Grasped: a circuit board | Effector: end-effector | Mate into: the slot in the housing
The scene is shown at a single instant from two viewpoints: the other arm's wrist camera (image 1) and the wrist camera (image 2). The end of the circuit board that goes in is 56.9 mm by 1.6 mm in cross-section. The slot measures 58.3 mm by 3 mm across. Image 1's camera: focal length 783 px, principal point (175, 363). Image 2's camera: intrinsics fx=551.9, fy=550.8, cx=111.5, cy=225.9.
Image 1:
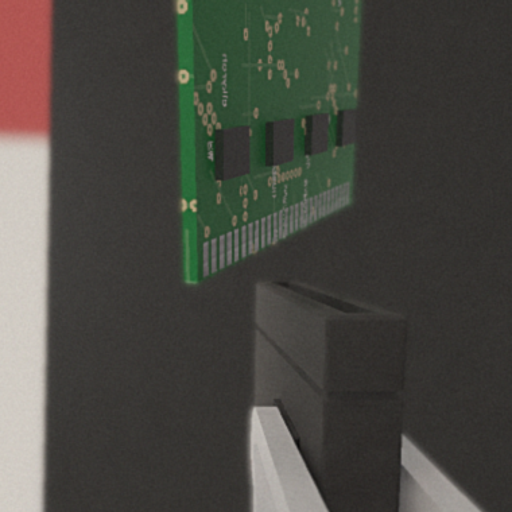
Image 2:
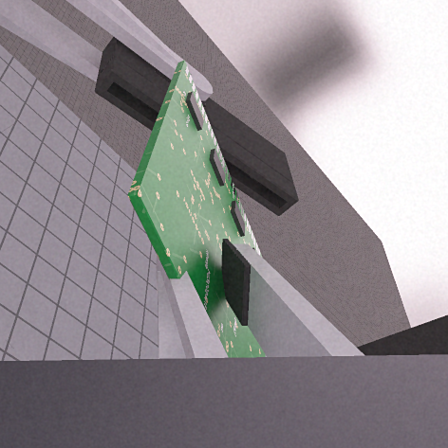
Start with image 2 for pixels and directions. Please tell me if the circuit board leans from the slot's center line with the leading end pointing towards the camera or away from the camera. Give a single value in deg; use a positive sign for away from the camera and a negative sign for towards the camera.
9
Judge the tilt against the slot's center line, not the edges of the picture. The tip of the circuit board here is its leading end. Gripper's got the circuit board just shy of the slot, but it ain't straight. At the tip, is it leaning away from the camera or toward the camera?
Away
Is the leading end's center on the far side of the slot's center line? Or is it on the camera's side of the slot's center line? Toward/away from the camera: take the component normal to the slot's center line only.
far side
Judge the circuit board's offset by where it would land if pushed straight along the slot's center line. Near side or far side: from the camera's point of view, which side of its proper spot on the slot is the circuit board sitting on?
Far side
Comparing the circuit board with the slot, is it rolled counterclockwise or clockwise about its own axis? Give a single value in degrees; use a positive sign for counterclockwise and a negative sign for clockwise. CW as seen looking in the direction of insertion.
-28
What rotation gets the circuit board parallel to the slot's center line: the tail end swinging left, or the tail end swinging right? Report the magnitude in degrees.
right, 6°
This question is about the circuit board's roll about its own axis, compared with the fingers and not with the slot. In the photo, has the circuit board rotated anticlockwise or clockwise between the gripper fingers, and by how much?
It has rotated 25° anticlockwise between the fingers.
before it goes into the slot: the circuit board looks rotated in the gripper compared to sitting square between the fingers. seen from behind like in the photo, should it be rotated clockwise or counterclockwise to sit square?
clockwise
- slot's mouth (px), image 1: (309, 293)
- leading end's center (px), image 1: (286, 235)
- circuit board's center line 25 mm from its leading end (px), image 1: (290, 32)
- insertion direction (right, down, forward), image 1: [0.00, 0.99, 0.15]
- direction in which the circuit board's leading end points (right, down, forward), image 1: [0.03, 0.94, 0.34]
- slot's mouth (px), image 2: (202, 149)
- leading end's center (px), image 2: (224, 168)
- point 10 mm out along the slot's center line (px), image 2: (205, 172)
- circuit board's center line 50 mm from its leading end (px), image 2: (211, 299)
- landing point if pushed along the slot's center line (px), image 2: (221, 151)
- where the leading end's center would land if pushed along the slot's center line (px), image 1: (285, 291)
